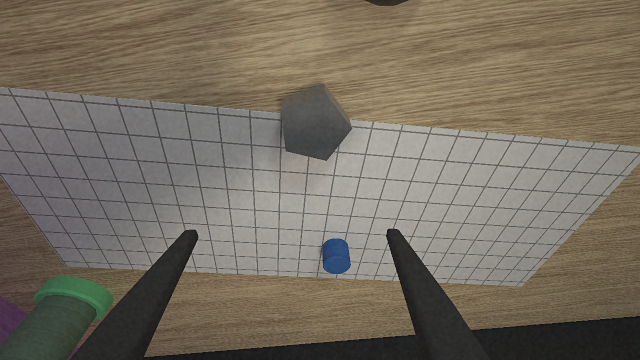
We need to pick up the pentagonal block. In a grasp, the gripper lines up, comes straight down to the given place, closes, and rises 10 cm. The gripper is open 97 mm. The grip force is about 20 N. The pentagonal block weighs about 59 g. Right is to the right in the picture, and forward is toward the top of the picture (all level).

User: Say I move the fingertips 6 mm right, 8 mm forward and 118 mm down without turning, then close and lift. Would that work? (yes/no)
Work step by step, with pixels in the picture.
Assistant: Open fingertips: [250, 125] and [363, 125]
Their height above the table: 17 mm
Way in: clear.
The fingers overlap it by 10 mm from their tips.
Width at the pads: 57 mm
Once gripped, the pads press on it head-on.
Weight: about 59 g
Center of mass: [314, 123], 3 mm horizontally from the middle of where it's gripped
The pads can hold that.
Answer: yes
